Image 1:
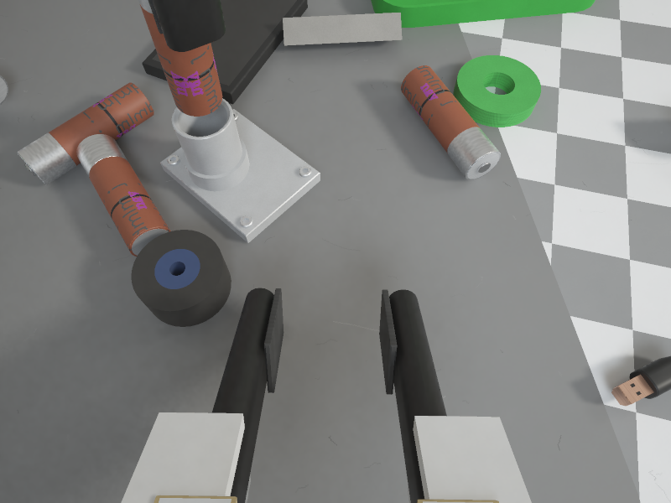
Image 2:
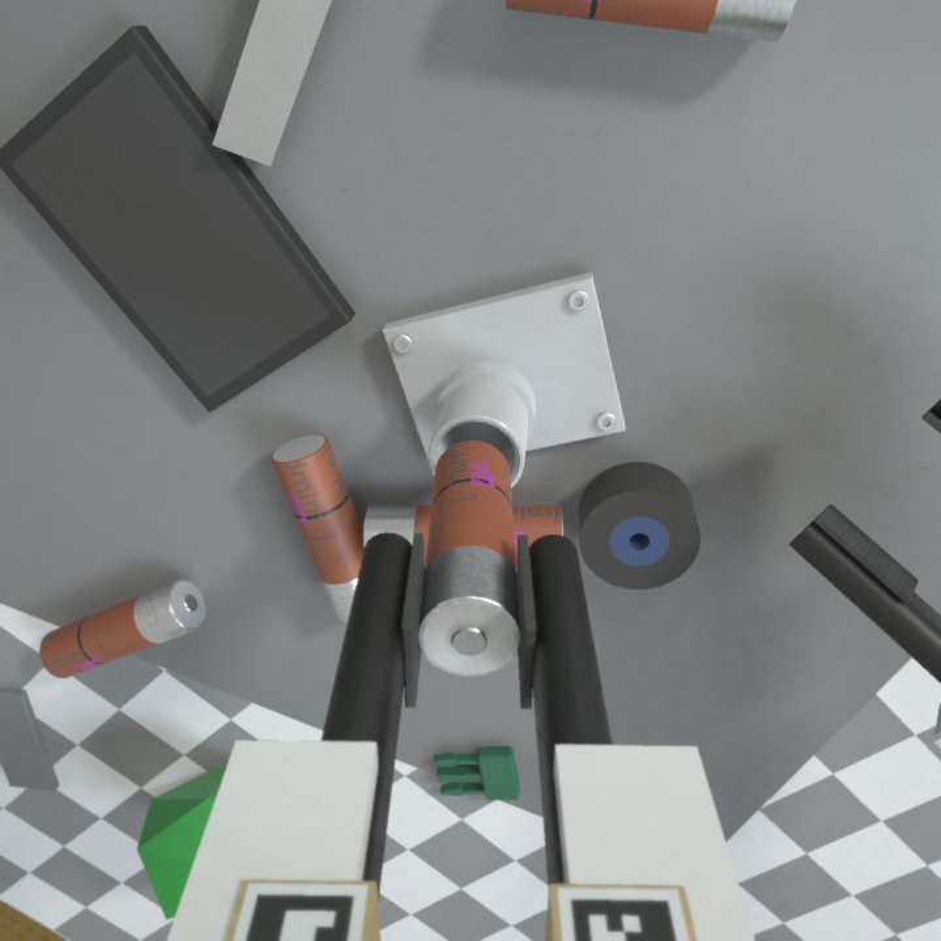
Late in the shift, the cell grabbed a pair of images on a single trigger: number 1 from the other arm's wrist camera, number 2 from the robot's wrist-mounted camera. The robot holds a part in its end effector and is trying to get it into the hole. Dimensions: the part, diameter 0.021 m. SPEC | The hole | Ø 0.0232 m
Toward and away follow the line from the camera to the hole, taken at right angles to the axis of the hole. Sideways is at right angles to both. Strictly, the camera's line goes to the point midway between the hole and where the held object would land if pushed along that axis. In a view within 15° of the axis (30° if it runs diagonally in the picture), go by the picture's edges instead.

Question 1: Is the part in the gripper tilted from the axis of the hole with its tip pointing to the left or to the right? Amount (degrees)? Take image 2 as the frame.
5 degrees left
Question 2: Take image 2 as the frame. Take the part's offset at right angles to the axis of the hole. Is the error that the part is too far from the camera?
No
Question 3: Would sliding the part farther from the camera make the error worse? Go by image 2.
No
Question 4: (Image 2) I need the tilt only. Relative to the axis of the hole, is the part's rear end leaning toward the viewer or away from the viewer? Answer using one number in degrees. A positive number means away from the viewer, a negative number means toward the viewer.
-1
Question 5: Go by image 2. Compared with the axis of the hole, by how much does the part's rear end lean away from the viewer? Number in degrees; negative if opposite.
-1
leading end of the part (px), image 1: [198, 98]
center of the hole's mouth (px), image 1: [202, 115]
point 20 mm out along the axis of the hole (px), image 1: [190, 81]
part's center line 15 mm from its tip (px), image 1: [191, 73]
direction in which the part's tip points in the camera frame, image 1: [-0.05, 0.41, 0.91]
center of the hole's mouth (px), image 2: [475, 459]
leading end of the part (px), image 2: [472, 473]
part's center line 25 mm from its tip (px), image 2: [471, 521]
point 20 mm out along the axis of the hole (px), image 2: [468, 494]
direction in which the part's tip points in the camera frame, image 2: [0.01, -0.48, 0.88]
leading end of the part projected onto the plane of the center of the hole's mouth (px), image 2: [476, 456]
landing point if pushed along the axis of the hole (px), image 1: [204, 114]
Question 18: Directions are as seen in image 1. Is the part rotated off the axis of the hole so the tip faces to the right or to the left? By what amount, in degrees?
1 degree left
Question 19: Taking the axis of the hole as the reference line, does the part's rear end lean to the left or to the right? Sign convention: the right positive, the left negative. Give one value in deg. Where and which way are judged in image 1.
+1
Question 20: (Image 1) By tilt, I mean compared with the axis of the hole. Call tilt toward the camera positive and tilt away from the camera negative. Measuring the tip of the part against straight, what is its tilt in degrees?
-5°
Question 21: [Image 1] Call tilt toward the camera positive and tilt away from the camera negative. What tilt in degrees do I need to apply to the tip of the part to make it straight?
+5°
